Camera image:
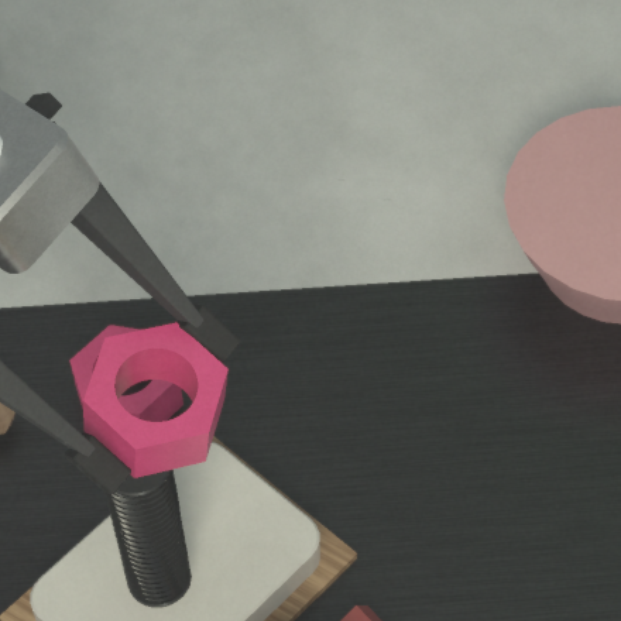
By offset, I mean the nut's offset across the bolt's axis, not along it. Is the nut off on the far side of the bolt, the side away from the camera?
No
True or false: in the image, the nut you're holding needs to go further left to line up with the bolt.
True
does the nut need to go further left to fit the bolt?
yes
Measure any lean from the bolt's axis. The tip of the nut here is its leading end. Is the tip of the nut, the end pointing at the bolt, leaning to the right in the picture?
No
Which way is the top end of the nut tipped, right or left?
It's tipped right.
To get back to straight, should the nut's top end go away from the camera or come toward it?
Away
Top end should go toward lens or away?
away
